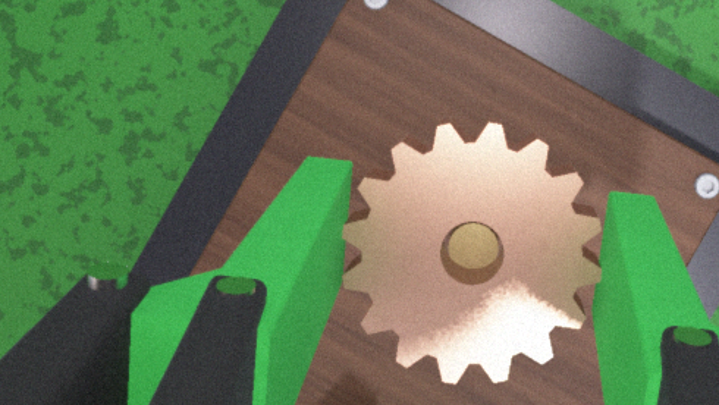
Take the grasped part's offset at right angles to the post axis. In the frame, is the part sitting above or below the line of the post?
Above
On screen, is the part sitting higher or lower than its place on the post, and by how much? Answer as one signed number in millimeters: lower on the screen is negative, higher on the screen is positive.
+2 mm
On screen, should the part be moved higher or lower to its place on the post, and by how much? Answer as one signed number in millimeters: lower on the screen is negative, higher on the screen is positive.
-2 mm
